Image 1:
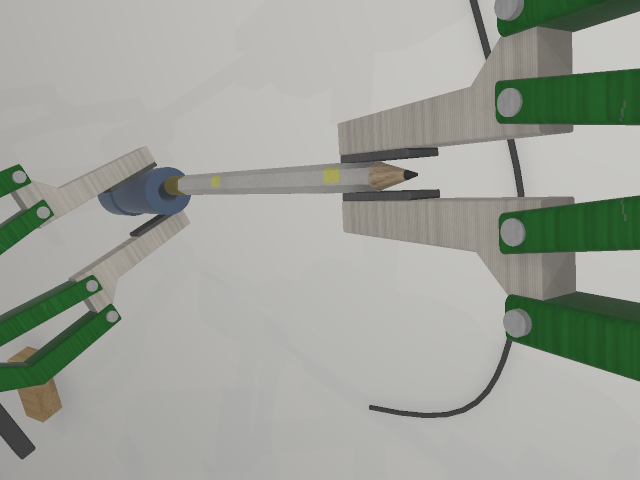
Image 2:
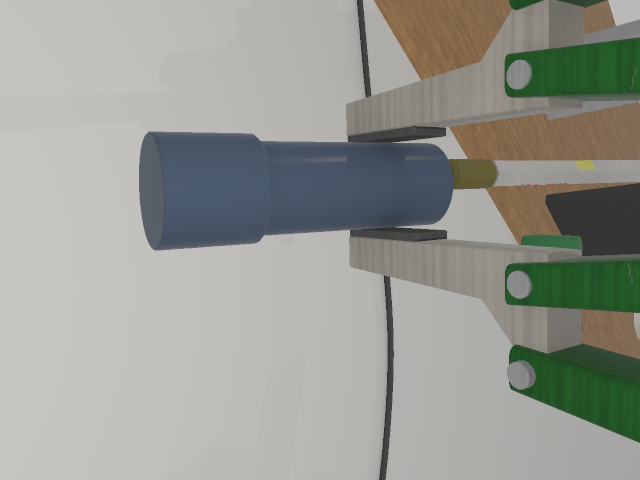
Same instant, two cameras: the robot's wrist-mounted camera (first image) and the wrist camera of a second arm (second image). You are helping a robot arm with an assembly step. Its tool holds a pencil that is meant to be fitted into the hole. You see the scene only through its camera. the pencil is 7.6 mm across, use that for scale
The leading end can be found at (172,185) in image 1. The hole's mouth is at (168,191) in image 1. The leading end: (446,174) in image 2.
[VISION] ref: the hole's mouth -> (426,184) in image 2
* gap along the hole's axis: 6.4 mm
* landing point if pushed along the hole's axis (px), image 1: (166,185)

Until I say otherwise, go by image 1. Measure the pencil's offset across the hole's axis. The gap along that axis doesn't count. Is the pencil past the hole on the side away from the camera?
No

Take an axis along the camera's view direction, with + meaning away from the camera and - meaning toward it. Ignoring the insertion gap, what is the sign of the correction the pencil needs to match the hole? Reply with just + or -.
+
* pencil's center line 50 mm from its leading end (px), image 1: (228,183)
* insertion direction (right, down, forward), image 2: [-0.88, 0.06, -0.46]
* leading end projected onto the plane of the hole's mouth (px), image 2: (425,174)
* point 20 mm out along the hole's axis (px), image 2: (488,182)
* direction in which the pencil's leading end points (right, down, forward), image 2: [-0.88, 0.06, -0.46]

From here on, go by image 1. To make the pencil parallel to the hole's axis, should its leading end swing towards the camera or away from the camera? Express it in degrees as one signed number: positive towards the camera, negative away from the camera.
0
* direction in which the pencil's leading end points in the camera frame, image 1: [-0.58, -0.05, 0.81]
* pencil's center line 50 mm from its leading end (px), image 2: (584,172)
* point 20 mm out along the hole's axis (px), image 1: (188,190)

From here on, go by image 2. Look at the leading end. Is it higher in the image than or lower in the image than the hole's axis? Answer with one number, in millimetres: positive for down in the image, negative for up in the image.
-2.3

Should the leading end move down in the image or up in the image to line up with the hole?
down
